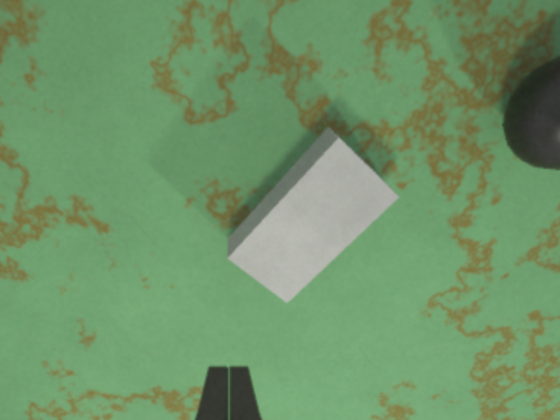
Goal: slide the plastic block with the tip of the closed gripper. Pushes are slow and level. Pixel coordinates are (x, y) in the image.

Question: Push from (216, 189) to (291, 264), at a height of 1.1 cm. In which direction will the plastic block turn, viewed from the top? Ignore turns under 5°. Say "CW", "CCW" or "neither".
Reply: CCW
